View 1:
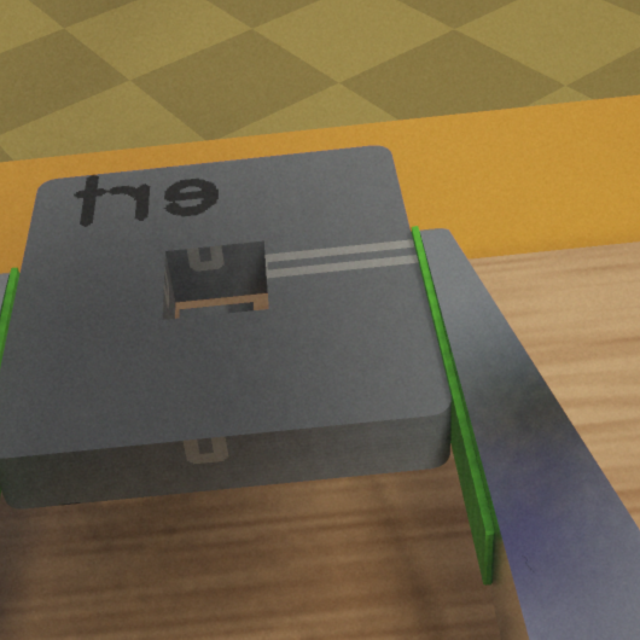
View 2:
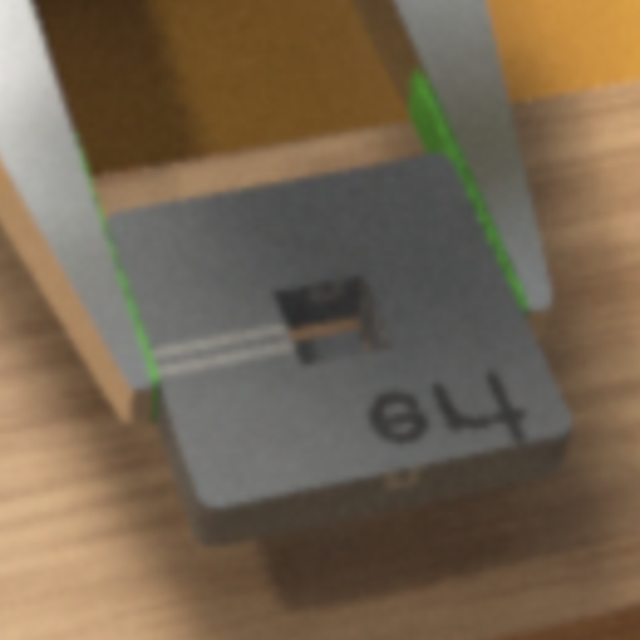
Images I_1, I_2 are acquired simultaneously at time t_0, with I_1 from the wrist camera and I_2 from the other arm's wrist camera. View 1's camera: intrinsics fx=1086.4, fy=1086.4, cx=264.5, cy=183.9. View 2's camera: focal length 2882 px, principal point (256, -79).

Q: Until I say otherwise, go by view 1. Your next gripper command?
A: It's lined up and straight, so push it straight on.
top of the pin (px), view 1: (216, 331)
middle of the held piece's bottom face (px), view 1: (223, 331)
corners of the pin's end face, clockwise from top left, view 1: (179, 309), (253, 301), (256, 355), (177, 363)
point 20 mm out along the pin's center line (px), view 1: (188, 169)
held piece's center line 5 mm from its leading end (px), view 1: (217, 293)
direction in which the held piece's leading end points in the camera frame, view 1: [0.10, 0.80, 0.59]
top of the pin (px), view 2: (334, 364)
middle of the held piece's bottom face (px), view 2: (327, 362)
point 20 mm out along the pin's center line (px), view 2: (351, 235)
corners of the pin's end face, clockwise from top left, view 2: (288, 342), (358, 329), (381, 385), (310, 399)
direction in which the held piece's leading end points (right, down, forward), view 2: [-0.06, 0.73, 0.68]
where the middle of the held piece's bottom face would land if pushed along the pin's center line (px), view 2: (327, 363)
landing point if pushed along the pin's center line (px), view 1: (224, 332)

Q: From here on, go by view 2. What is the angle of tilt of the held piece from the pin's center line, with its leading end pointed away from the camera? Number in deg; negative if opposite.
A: 0
